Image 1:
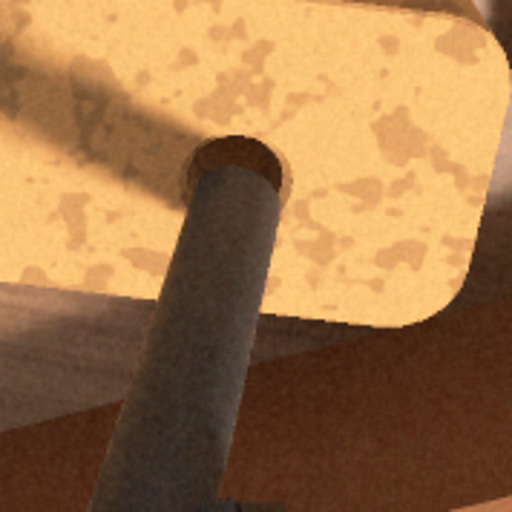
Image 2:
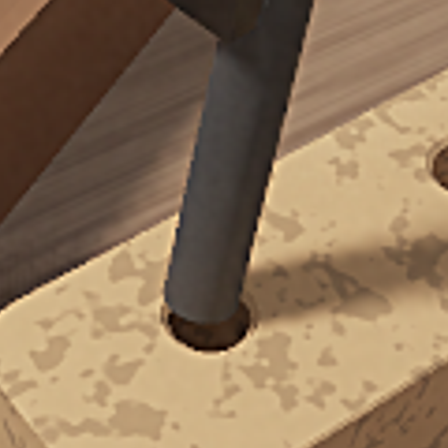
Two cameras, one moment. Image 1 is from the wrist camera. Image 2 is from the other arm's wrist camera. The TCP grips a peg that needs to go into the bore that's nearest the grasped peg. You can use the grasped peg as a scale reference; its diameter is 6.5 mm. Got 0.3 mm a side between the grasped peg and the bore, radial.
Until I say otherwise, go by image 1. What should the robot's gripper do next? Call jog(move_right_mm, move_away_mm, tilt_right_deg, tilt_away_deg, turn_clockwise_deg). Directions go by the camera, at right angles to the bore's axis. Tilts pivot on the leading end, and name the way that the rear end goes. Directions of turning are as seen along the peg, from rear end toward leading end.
jog(0.1, -1.2, 14, 1, 0)
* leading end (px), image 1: (237, 202)
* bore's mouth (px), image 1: (235, 182)
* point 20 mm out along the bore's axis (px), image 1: (265, 364)
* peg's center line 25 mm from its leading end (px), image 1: (169, 447)
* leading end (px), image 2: (199, 300)
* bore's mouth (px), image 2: (209, 314)
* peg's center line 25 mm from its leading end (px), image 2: (257, 56)
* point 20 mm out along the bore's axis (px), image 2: (215, 150)
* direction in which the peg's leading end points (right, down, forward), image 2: [-0.15, 0.82, 0.55]
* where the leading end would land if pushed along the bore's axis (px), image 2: (199, 307)
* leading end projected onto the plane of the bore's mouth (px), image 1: (236, 196)
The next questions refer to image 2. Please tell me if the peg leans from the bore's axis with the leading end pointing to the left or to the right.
left
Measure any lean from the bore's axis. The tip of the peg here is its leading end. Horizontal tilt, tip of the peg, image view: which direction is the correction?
Right
